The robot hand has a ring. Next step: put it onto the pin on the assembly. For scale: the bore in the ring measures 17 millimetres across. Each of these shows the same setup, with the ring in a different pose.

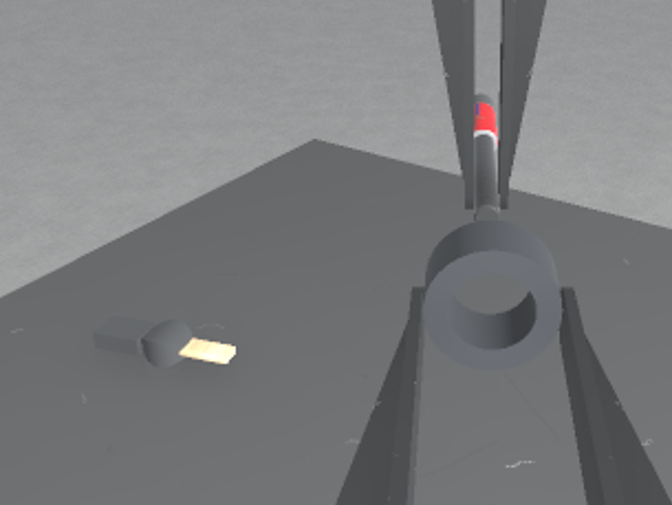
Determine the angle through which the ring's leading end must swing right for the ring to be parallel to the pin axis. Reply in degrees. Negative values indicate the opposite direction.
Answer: 0
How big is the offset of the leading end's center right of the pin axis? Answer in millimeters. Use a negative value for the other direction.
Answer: 0.0
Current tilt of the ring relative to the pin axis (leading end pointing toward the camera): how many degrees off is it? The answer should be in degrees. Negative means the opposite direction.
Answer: 0
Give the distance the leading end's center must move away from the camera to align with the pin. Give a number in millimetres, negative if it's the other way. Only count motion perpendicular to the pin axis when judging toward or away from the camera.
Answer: 0.0
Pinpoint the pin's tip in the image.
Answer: (487, 218)
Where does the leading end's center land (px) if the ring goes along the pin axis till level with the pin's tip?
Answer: (487, 218)
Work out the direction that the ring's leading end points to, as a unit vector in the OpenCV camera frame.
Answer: [0.02, -0.43, 0.90]
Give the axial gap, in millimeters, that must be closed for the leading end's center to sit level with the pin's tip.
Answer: 28.7 mm

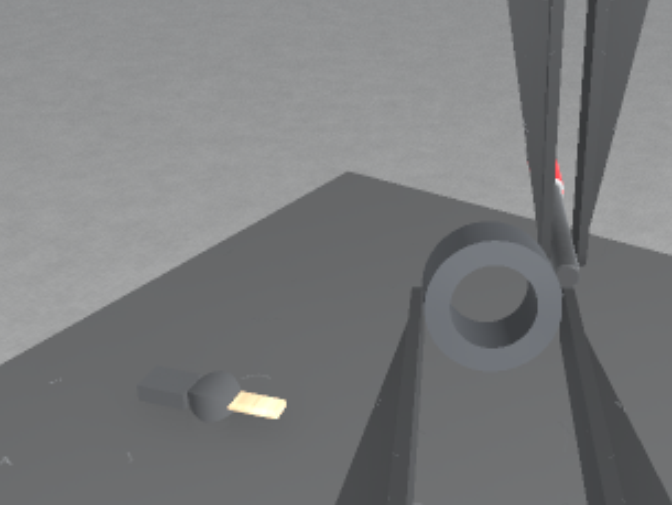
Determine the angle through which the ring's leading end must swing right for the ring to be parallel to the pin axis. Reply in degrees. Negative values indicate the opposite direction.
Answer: 5
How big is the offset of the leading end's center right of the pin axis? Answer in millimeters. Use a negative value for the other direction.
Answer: -17.0
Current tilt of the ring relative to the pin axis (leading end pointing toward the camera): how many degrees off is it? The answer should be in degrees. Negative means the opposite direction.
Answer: -8
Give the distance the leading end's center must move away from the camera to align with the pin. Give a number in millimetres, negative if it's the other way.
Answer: 8.3
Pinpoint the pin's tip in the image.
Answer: (566, 277)
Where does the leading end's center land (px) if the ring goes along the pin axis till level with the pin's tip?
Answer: (485, 254)
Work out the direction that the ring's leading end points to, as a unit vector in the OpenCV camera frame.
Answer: [-0.05, -0.27, 0.96]
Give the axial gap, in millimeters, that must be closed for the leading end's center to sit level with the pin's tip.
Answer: 13.3 mm
